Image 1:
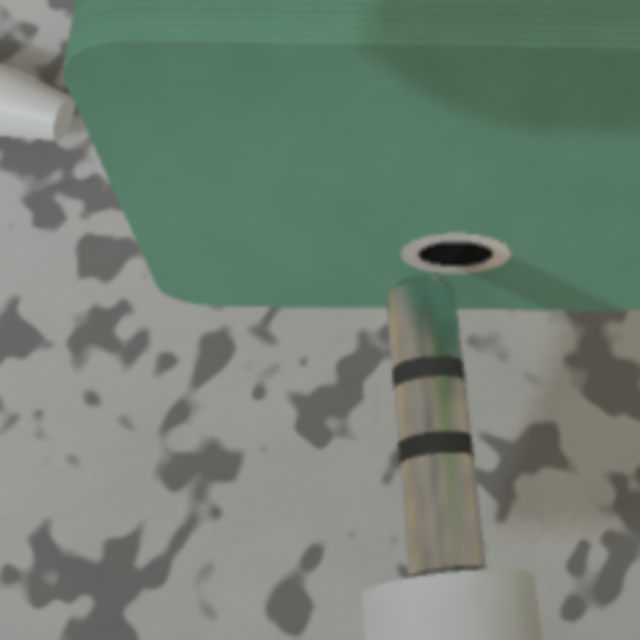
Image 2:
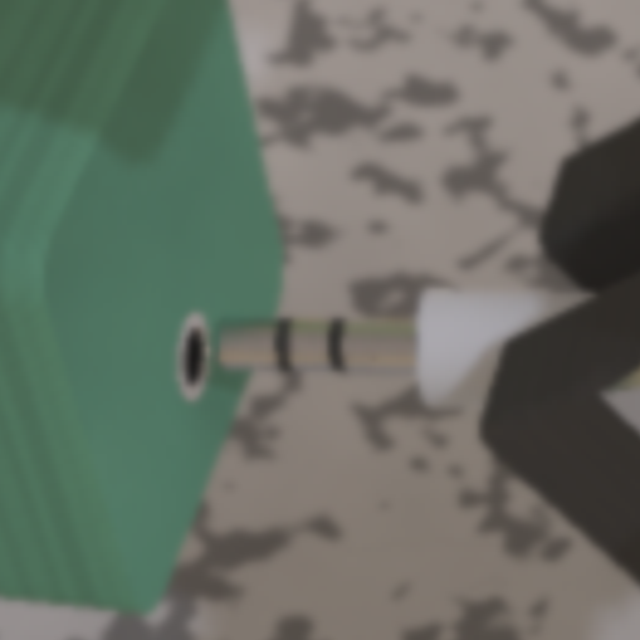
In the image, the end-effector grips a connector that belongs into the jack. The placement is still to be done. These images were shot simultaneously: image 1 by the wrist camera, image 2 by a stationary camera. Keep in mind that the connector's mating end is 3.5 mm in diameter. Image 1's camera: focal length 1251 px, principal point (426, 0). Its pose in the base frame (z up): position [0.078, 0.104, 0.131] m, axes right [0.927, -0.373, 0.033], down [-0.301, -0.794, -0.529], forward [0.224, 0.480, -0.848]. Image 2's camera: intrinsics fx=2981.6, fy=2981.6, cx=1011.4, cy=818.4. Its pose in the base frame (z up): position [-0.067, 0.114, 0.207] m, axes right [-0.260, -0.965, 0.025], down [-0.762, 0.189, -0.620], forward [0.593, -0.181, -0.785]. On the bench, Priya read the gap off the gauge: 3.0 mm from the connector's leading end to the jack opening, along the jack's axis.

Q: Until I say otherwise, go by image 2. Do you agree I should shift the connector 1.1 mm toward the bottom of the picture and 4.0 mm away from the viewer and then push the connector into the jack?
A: Not yet. Tilt the connector's tail end 4° toward the bottom of the picture and 3° toward the viewer, pivoting on its tip. Then make that move, and slide it straight in.
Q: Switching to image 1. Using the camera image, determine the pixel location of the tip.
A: (419, 284)
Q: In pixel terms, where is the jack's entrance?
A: (455, 253)
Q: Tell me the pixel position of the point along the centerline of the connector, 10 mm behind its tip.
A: (439, 491)
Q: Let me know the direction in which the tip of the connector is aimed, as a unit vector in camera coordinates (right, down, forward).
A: [-0.10, -0.84, 0.53]
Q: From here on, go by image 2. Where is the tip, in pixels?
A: (217, 342)
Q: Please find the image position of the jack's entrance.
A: (193, 357)
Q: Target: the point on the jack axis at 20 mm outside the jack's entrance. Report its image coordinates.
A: (483, 386)
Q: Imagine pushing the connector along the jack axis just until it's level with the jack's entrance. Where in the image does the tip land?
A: (174, 337)
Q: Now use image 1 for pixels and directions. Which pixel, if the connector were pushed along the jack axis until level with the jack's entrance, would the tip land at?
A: (419, 228)
